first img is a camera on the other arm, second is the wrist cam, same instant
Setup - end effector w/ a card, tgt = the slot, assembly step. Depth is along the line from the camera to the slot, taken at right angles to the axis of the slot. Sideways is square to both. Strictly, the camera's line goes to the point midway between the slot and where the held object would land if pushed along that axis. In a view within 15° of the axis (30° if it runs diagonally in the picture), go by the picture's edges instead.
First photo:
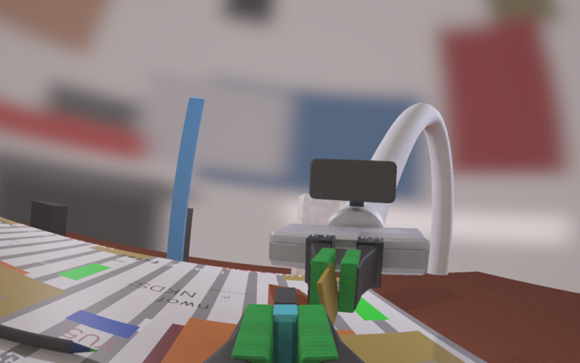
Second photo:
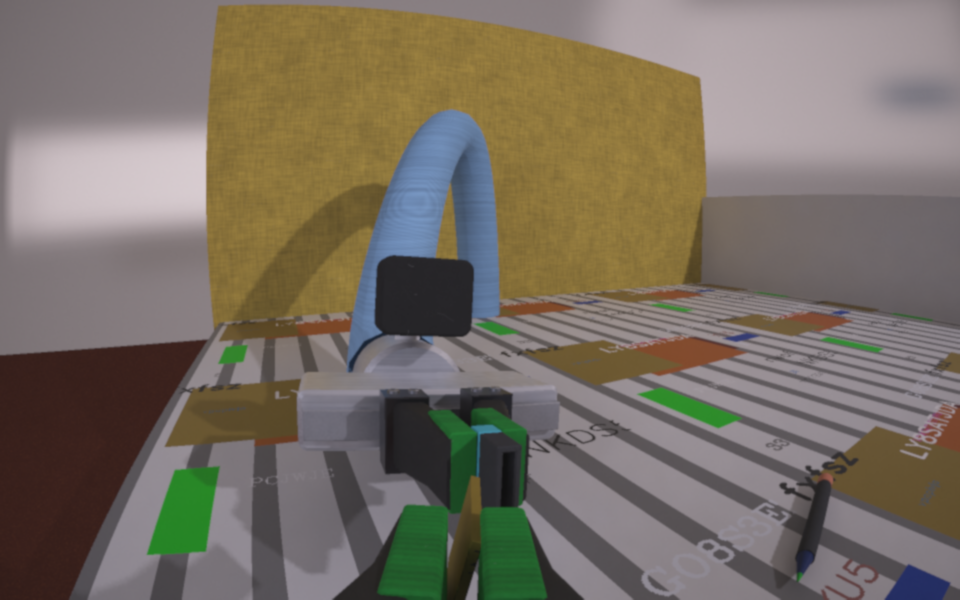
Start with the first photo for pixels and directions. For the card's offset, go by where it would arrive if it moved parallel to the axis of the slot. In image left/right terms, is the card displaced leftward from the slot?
No
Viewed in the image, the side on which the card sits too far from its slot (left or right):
Right
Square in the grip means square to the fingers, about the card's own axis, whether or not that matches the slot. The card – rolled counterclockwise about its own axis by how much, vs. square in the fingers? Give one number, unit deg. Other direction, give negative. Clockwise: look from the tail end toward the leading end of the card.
-12
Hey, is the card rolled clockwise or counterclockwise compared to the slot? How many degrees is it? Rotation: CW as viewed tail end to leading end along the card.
12° clockwise
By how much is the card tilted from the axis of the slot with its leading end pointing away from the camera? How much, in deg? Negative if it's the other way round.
-3
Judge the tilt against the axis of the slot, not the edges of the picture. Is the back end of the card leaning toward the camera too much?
No
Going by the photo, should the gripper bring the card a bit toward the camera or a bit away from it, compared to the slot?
A bit toward the camera, 2.4 mm.
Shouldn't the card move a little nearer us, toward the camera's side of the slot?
Yes
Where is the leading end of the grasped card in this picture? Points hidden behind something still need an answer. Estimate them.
[323, 309]
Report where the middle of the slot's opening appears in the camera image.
[285, 321]
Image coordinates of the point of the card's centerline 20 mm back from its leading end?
[331, 292]
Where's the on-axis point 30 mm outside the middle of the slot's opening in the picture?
[285, 292]
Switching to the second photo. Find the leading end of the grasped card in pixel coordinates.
[463, 519]
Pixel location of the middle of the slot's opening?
[507, 495]
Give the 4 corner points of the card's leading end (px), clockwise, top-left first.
[471, 475], [479, 477], [456, 559], [448, 557]
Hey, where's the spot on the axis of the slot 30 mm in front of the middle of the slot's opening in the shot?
[558, 544]
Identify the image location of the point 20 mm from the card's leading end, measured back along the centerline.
[462, 561]
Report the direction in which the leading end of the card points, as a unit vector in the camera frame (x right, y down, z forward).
[-0.02, -0.01, 1.00]
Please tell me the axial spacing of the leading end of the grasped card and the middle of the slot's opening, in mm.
10.7
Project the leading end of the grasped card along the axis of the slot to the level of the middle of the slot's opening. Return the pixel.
[451, 502]
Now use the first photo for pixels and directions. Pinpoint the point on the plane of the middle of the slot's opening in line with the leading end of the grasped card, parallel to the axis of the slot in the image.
[327, 321]
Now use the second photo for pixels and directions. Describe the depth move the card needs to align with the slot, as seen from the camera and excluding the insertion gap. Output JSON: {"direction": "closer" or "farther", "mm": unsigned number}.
{"direction": "farther", "mm": 9.6}
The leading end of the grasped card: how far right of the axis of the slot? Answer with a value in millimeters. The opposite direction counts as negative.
-12.7
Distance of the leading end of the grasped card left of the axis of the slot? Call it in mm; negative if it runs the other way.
12.7
